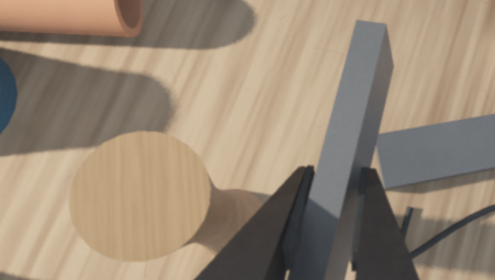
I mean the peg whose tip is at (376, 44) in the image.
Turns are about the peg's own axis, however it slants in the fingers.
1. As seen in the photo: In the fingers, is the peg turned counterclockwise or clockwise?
counterclockwise
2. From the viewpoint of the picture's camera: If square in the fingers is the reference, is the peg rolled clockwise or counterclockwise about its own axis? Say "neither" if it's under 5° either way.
counterclockwise
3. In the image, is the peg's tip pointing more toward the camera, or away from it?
away
